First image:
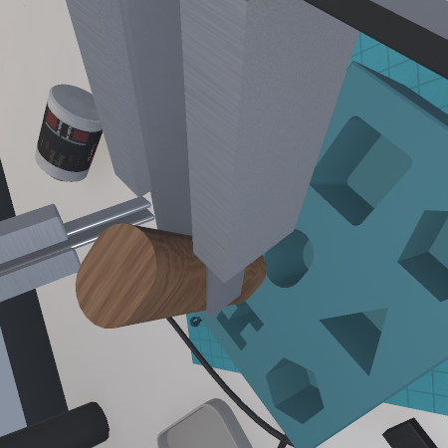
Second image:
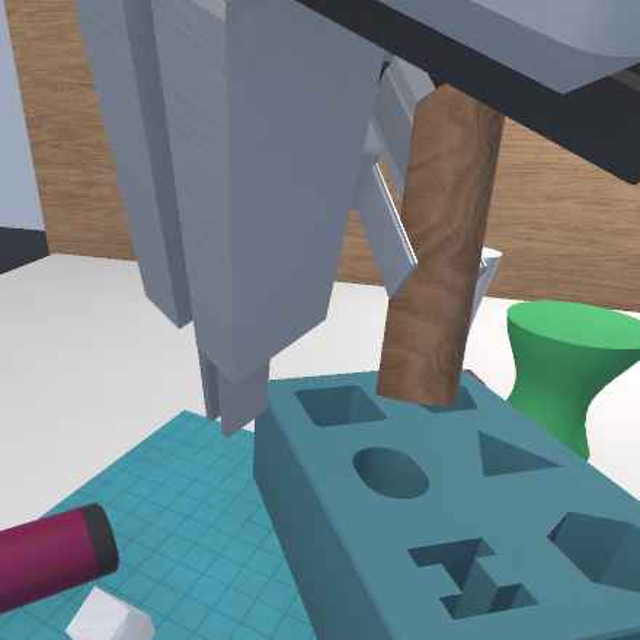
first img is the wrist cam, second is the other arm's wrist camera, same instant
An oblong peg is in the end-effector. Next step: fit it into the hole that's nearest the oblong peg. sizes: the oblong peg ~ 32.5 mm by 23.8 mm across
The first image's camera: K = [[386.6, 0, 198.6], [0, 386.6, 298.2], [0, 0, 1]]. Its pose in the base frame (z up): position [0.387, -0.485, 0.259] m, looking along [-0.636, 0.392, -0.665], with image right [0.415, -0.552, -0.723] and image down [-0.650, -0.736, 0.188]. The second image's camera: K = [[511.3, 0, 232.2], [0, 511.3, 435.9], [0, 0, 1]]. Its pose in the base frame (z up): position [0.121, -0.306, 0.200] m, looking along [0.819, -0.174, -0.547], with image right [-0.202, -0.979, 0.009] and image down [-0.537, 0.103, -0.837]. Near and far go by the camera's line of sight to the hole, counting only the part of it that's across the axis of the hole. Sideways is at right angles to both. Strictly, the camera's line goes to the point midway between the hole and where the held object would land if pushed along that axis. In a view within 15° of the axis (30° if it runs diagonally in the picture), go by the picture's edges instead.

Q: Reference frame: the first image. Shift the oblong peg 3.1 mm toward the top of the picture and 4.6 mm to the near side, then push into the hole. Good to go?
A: No. Tilt the oblong peg's rear end 4° toward the bottom of the picture and 21° to the far side, pivoting on its tip. Twist it 3° clockwise, as seen from its rear end. Then make that move, and slide it straight in.

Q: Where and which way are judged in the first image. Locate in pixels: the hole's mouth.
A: (287,258)

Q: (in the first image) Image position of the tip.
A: (239,275)

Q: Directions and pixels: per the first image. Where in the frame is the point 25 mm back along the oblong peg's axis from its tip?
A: (220,275)

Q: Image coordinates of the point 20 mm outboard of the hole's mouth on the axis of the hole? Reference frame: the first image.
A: (266,263)

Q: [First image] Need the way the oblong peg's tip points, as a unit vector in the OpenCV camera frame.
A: [0.45, -0.06, 0.89]

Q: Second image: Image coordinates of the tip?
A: (414,399)

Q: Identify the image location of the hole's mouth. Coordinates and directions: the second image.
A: (389,471)

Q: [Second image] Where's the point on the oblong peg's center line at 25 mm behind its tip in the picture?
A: (424,332)

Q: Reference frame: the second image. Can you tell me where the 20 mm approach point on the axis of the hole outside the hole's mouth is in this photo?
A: (398,432)

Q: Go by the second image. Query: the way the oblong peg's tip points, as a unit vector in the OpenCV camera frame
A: [-0.08, 0.98, 0.20]

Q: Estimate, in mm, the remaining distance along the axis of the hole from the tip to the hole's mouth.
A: 38.4 mm

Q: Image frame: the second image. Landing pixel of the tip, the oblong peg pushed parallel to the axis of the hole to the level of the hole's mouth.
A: (395,479)

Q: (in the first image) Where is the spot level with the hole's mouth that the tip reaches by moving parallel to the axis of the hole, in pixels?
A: (281,265)

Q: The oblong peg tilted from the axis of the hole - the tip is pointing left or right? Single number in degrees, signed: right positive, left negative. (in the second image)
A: 4

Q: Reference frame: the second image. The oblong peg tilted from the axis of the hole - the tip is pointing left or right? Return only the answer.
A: right
